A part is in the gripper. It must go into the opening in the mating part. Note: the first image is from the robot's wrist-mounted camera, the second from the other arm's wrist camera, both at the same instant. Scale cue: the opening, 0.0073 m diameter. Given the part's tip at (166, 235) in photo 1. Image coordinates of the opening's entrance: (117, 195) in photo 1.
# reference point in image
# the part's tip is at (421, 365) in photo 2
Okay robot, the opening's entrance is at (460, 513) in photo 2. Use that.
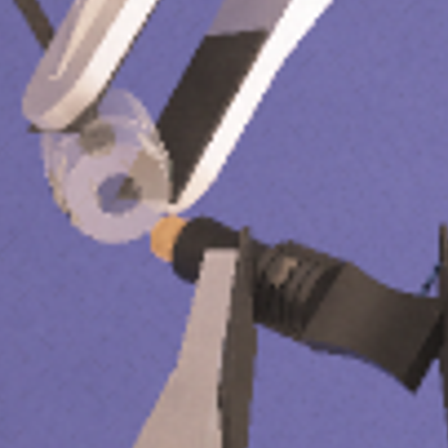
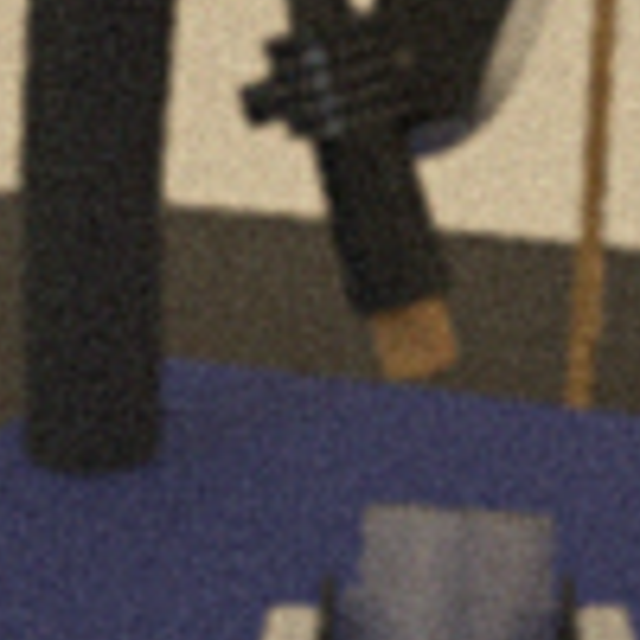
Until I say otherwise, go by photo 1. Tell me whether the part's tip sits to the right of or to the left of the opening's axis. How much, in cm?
right, 0.47 cm
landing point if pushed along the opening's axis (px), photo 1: (149, 198)

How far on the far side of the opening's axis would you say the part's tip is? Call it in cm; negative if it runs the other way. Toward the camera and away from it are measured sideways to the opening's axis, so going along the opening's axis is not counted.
0.28

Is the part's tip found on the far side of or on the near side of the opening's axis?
far side
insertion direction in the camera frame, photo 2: [-0.07, 0.99, -0.09]

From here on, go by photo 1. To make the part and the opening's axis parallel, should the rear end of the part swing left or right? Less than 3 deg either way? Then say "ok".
left
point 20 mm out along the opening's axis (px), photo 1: (139, 252)
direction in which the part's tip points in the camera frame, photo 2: [0.26, 0.91, 0.31]
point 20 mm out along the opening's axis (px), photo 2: (475, 307)
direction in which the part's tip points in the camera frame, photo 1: [-0.78, -0.22, 0.59]
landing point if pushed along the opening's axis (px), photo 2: (411, 508)
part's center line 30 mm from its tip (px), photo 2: (335, 59)
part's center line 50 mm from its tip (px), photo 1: (429, 345)
